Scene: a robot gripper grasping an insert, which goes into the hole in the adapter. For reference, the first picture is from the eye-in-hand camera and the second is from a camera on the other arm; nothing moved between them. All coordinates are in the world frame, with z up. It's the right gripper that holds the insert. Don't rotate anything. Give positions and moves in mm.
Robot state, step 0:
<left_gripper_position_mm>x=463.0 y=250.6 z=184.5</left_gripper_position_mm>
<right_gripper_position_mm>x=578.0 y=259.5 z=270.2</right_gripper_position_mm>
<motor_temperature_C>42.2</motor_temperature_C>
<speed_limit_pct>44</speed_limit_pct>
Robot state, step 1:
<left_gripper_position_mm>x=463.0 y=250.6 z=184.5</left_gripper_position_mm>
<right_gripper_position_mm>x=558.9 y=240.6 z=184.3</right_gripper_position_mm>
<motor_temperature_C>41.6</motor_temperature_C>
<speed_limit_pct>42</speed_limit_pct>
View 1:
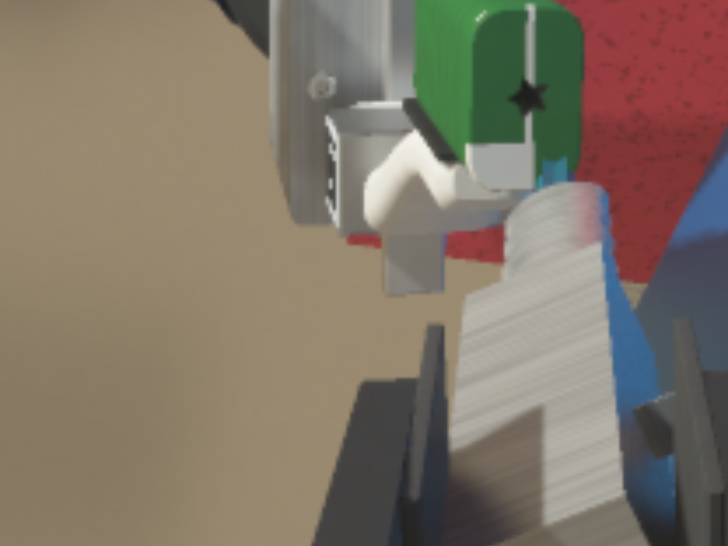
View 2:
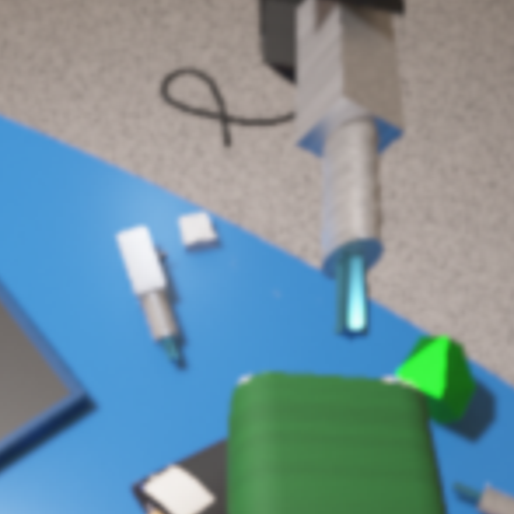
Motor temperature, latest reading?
41.6 C
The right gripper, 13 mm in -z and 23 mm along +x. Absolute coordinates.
x=581.9 y=240.6 z=171.3
